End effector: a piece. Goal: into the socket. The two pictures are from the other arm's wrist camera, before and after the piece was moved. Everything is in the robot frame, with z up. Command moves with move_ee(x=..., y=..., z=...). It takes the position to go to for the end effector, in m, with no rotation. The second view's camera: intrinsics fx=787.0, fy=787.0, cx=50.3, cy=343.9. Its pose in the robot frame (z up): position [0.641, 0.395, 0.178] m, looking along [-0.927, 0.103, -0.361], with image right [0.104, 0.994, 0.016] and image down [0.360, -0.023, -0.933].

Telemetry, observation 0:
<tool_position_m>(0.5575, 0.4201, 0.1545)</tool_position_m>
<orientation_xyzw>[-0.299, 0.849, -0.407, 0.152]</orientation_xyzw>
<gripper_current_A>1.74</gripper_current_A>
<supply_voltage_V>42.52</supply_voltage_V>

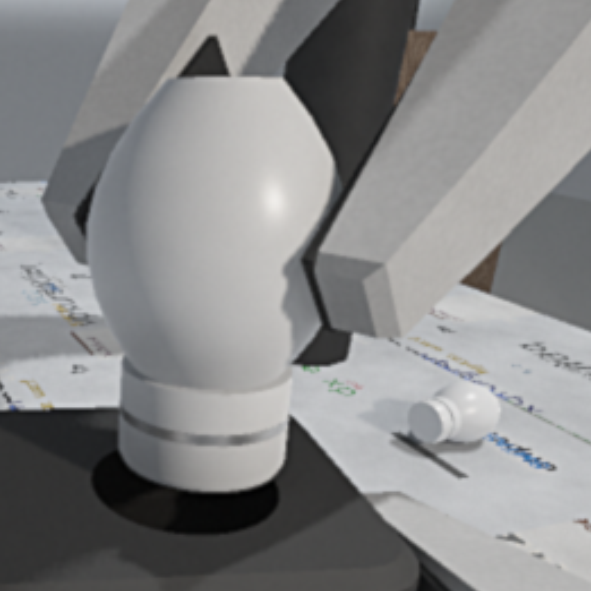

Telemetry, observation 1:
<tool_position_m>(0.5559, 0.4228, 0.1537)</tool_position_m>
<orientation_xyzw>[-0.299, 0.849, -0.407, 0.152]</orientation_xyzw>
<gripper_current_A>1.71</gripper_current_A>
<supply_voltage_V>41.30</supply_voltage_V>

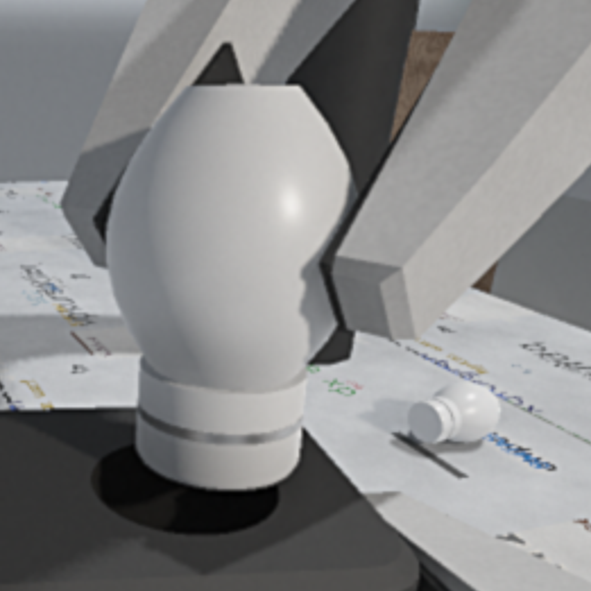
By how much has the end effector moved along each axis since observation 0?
(-0.0016, 0.0027, -0.0008)

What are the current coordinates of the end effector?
(0.5559, 0.4228, 0.1537)

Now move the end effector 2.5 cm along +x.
move_ee(x=0.5809, y=0.4228, z=0.1537)
